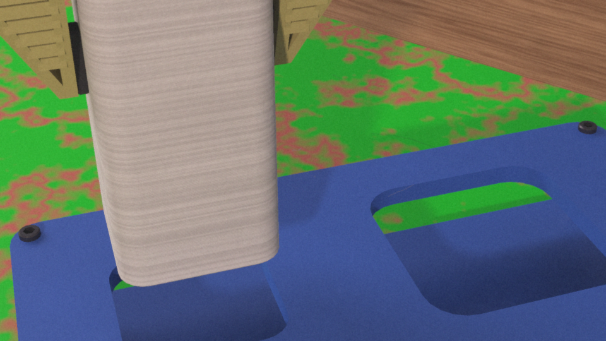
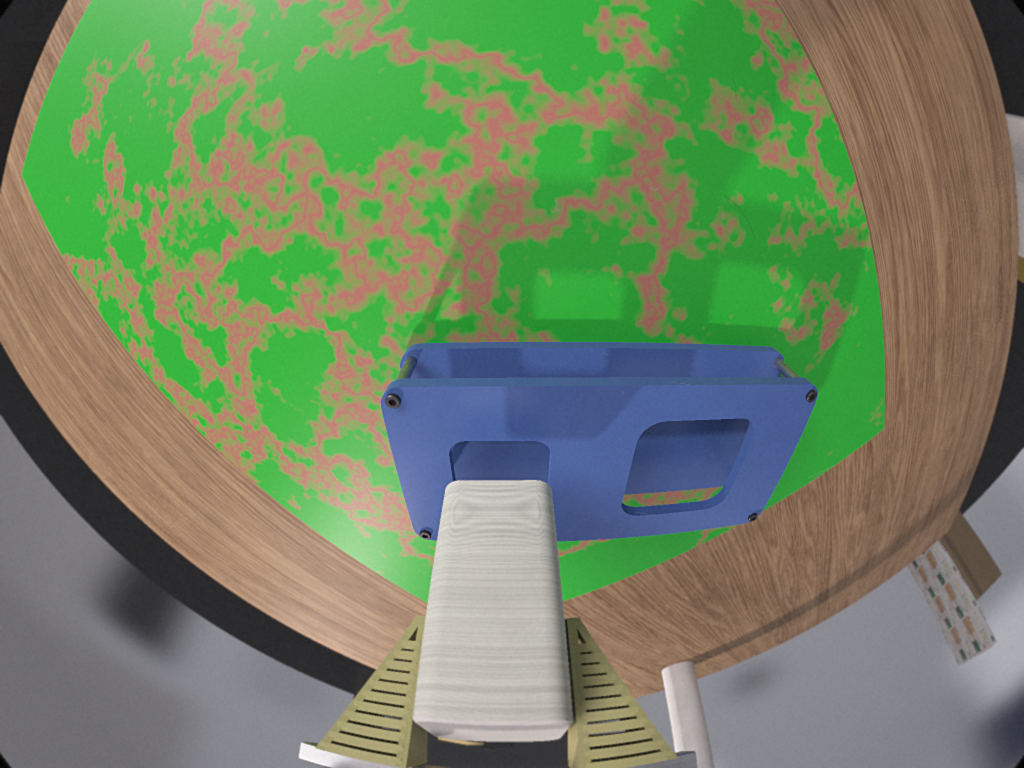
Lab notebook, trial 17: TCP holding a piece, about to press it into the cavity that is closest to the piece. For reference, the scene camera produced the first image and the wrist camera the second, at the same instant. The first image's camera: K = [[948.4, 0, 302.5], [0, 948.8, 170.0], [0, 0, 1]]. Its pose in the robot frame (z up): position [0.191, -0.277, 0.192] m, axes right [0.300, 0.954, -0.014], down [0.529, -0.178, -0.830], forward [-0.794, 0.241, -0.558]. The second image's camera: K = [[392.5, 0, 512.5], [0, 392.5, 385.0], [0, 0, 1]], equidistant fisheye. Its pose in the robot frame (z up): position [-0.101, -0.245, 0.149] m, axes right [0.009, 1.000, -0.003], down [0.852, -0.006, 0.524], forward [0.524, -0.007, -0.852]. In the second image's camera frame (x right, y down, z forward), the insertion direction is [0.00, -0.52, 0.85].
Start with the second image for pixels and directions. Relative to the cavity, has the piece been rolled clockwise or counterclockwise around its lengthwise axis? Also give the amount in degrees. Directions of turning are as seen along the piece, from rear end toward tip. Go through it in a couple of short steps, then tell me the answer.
Across its tip, its midline runs from (452, 513) to (547, 512)
Matched to the cavity, that would run from (452, 513) to (547, 512)
So it's rolled about 0°
Final answer: 0°
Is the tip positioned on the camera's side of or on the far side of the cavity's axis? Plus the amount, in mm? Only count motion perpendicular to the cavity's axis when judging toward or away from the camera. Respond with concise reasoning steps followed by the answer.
The second image: tip at (499, 513), cavity at (500, 478)
The first image: tip at (189, 229), cavity at (196, 296)
Let g be the gap along the axis, d the offset away from the second image's camera, and s the offset to the right in the second image
s ≈ 0.0 mm
In the second image it looks 13.1 mm out along the axis: 0.71 g + 0.7 d = 13.1
In the first image it looks 15.9 mm out along the axis: 0.75 g - 0.65 d + 0.06 s = 15.9
Solving: g = 19.9 mm, d = -1.5 mm
Final answer: 1.5 mm to the camera's side
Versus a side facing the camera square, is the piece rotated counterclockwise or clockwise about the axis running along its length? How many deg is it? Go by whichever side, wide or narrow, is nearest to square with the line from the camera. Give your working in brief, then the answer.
Across its tip, its midline runs from (452, 513) to (547, 512)
Square to the camera, that would run from (451, 511) to (547, 514)
So it's rolled about 3° counterclockwise
Final answer: 3° counterclockwise
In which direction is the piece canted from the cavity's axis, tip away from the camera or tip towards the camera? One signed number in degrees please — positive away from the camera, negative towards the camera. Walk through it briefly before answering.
If it were straight, the piece would be seen about 50° from end-on
It's seen about 50° from end-on
Its rear end leans 50 - 50 = 0°
Final answer: 0
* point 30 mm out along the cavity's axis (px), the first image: (186, 197)
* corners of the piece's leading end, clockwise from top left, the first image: (104, 201), (242, 176), (281, 259), (126, 291)
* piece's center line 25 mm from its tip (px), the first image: (180, 139)
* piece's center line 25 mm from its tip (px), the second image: (498, 571)
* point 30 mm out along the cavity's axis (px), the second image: (498, 537)
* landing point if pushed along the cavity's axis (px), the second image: (501, 475)
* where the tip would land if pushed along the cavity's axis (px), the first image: (195, 292)
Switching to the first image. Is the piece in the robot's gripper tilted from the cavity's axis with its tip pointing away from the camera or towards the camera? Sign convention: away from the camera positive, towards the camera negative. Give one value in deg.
0
